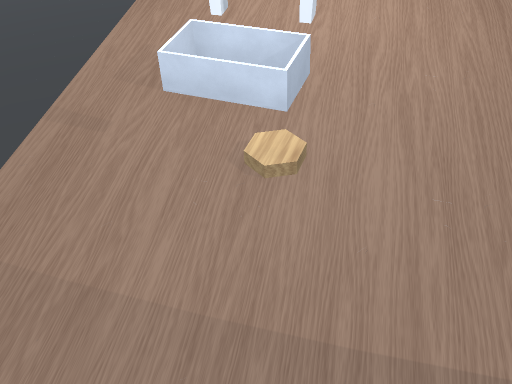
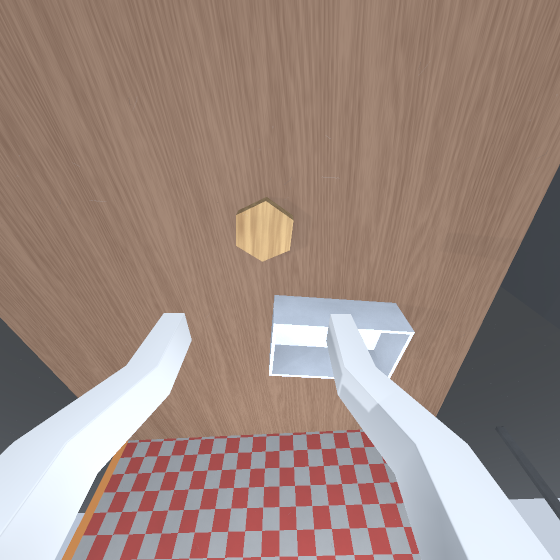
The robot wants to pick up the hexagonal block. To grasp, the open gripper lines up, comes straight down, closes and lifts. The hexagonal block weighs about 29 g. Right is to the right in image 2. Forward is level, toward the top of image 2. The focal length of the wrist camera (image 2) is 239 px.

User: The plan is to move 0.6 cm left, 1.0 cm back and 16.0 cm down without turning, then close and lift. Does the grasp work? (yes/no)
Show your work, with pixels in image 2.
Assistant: Open fingertips: (232, 229) and (296, 230)
Their height above the table: 0.6 cm
Way in: clear.
The fingers overlap it by 1.0 cm from their tips.
Width at the pads: 5.9 cm
Once gripped, the pads press on it about 5° from head-on.
Weight: about 29 g
Center of mass: (264, 230), 0.0 cm horizontally from the middle of where it's gripped
The pads can hold that.
Answer: yes

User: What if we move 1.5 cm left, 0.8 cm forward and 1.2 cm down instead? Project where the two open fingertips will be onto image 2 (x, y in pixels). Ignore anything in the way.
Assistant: (163, 299) and (298, 300)

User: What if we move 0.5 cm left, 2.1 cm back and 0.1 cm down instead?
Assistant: (188, 353) and (315, 354)

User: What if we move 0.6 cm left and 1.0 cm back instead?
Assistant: (180, 340) and (314, 341)

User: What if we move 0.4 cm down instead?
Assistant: (190, 322) and (326, 323)
